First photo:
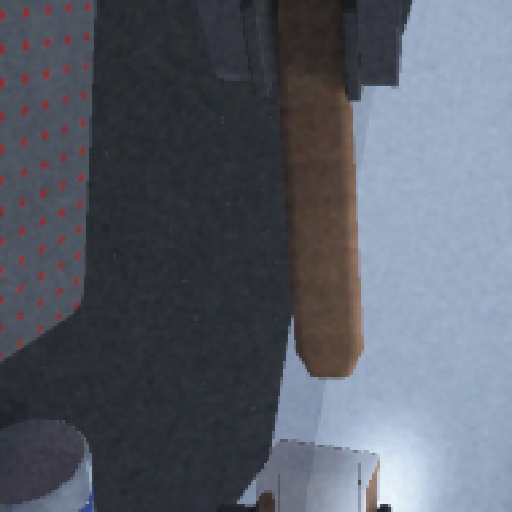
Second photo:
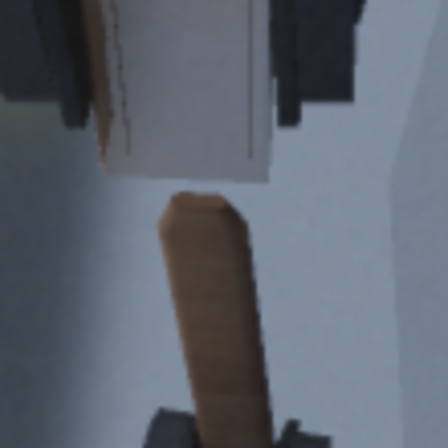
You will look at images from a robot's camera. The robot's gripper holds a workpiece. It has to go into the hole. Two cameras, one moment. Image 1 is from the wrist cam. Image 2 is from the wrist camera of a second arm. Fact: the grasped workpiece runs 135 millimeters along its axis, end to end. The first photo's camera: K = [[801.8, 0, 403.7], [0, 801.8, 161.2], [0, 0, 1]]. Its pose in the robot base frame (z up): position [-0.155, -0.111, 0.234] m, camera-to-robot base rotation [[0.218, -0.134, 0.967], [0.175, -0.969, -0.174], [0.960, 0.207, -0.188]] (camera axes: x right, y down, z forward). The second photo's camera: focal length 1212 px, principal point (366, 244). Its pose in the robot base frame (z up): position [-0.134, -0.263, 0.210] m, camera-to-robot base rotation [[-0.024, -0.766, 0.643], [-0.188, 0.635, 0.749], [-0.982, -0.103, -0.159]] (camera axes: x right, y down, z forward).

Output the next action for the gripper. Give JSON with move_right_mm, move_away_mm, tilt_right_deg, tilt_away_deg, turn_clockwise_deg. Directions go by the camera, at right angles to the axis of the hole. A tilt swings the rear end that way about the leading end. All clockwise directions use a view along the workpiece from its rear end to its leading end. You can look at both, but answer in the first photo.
{"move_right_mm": -1.2, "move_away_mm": -4.3, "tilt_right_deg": 4, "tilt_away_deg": -1, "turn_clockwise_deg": 6}
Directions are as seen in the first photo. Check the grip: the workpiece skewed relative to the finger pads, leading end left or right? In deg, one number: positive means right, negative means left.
5
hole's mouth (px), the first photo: (320, 461)
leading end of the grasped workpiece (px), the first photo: (330, 374)
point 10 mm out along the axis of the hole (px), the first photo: (322, 398)
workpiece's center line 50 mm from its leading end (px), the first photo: (311, 35)
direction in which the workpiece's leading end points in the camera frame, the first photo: [0.03, 0.98, 0.19]
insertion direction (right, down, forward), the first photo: [-0.04, 0.98, 0.20]
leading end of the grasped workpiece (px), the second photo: (198, 200)
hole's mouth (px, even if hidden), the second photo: (189, 149)
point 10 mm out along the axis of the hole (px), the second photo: (193, 219)
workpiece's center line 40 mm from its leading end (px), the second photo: (234, 414)
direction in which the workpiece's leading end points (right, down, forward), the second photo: [-0.02, -0.68, -0.73]
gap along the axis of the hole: 0.0116 m
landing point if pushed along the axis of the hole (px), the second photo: (194, 119)
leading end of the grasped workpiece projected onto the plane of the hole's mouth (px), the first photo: (328, 445)
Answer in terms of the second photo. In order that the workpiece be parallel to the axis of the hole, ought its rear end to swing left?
yes
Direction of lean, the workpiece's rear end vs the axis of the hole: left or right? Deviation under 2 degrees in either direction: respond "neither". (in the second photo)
right
